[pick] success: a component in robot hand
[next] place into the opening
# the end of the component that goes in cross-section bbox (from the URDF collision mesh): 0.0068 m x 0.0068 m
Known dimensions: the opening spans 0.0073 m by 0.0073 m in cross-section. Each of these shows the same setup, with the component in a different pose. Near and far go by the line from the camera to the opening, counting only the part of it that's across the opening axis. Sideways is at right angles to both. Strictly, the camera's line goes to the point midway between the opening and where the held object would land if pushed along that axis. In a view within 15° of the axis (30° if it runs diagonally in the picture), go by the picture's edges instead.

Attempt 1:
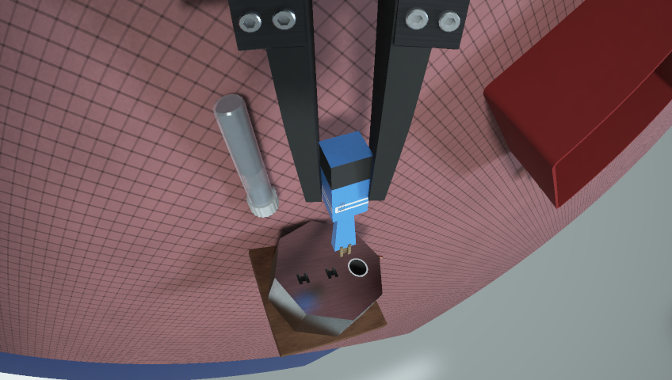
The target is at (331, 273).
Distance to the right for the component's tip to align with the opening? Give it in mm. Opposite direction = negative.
+1.1
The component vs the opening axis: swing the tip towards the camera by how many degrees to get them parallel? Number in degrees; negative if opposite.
+15.4
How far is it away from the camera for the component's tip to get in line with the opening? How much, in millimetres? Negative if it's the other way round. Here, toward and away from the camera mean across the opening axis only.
-0.9
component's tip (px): (343, 250)

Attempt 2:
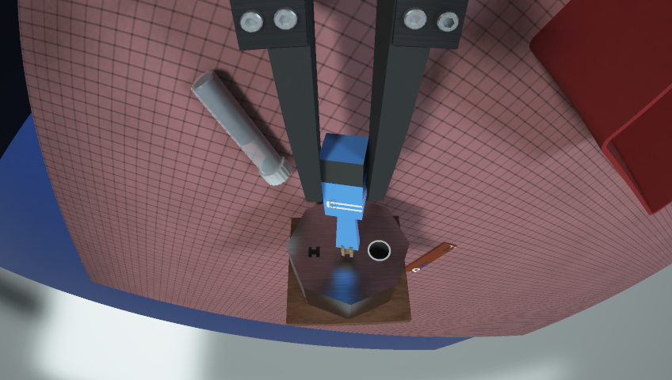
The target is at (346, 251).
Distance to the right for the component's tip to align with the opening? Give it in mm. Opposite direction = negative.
-0.9
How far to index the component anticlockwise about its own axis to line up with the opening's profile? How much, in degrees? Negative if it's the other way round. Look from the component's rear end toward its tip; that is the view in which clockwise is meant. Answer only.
+12.7
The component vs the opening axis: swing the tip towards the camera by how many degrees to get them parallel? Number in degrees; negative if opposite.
+0.2
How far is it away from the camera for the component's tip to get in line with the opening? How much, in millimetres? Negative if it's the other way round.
+3.5
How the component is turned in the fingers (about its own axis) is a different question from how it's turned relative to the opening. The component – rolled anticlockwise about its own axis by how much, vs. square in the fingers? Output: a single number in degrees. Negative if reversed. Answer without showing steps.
-12.7
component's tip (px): (348, 251)

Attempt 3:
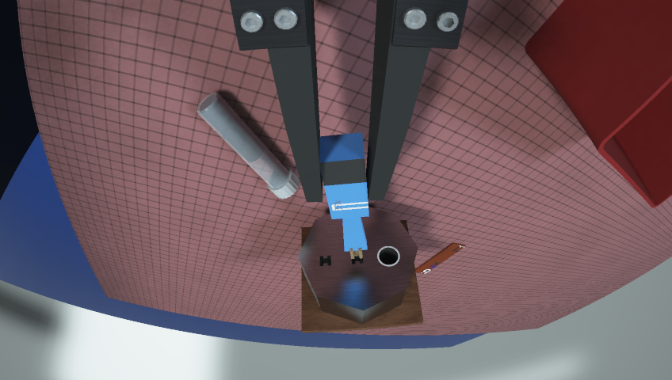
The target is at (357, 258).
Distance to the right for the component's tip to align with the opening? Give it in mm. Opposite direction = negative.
+0.2
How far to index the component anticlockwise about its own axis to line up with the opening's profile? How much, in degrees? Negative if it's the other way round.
+1.5
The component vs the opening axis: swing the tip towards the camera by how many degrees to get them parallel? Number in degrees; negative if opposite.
-1.1
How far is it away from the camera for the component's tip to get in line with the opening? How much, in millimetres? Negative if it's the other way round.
+3.6
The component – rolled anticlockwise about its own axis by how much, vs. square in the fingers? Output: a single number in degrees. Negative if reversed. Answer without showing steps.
-0.1
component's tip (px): (356, 253)

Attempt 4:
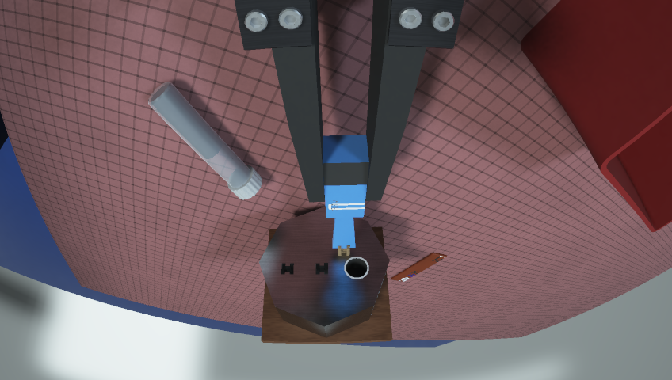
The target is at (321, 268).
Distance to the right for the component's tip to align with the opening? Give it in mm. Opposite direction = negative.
-13.4
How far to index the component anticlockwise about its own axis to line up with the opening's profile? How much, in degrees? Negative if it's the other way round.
0.0
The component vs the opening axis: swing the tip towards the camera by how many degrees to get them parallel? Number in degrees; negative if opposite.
+0.1
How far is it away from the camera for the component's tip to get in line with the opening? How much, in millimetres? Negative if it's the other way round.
-11.1
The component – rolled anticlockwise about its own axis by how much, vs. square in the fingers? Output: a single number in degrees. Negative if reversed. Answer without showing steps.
0.0
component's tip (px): (343, 250)

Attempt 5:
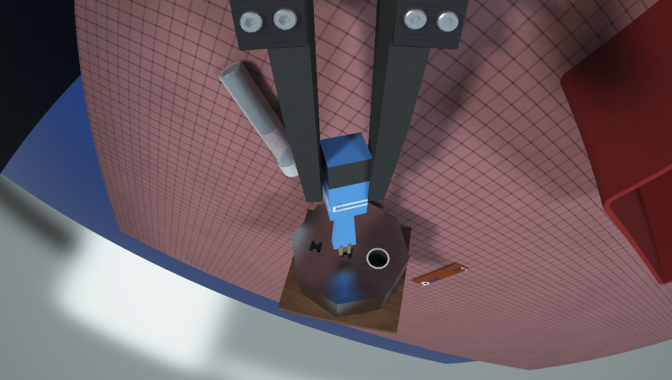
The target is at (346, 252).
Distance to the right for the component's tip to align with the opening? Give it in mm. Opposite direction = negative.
+1.9
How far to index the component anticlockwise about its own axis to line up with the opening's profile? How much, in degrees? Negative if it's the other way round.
-26.8
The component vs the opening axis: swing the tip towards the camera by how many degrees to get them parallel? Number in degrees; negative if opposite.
0.0
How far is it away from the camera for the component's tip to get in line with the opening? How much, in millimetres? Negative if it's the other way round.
+3.6
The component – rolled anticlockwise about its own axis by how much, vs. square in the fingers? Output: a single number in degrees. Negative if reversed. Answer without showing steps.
+13.2
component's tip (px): (343, 249)

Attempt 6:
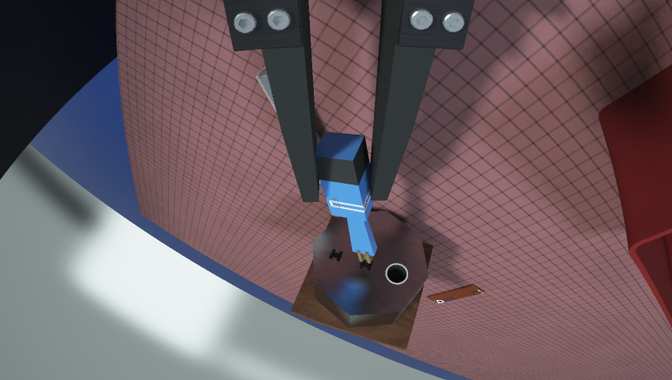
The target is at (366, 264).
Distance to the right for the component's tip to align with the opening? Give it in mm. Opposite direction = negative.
+0.3
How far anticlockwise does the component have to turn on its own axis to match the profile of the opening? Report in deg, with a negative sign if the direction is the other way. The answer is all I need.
+0.8
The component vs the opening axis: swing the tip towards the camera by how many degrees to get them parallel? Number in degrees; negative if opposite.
-2.7
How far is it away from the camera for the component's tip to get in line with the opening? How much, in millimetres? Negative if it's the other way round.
+2.2
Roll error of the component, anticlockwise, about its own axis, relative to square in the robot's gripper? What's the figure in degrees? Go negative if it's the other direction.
-22.2
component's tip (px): (366, 257)

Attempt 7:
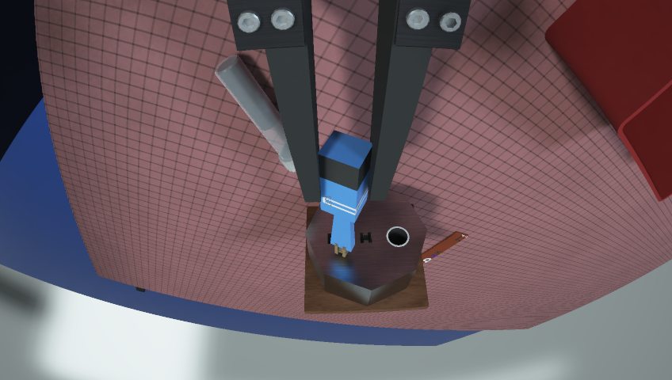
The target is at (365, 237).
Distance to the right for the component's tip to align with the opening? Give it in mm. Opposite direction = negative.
+13.7
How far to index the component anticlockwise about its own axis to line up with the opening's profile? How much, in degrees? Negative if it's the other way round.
+26.9
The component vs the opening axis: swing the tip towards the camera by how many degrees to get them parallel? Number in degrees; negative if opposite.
-0.1
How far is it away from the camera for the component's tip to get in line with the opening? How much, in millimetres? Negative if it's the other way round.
+12.0
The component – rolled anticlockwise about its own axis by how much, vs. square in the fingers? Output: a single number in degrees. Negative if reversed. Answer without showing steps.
-26.9
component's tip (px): (342, 251)

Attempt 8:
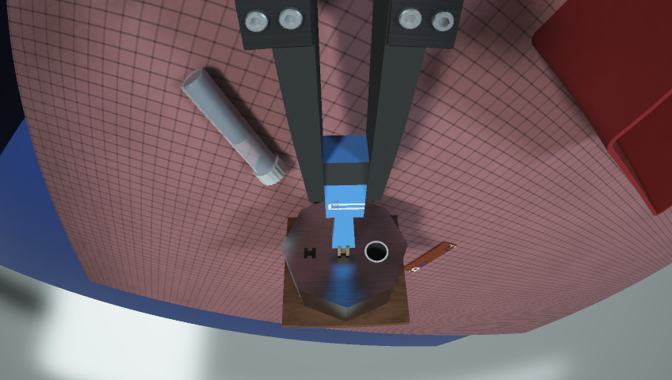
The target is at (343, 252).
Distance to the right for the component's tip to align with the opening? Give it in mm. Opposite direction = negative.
0.0
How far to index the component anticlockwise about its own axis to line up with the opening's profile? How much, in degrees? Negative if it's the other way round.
0.0
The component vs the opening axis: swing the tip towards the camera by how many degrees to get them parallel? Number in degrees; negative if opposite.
0.0
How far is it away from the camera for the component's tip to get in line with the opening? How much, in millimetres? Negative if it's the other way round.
0.0
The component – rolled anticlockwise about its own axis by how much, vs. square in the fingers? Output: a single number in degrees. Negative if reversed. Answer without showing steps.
0.0
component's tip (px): (343, 250)
